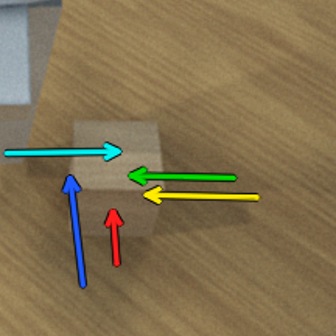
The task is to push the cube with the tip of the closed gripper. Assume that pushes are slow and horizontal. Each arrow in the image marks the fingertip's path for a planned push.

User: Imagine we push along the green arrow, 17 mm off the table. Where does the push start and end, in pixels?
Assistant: From (234, 177) to (131, 175)

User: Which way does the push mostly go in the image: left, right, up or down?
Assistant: left

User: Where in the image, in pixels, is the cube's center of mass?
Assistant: (112, 179)

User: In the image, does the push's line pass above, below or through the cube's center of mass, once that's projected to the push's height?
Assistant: Through it

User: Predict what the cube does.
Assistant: It slides along with almost no turn.
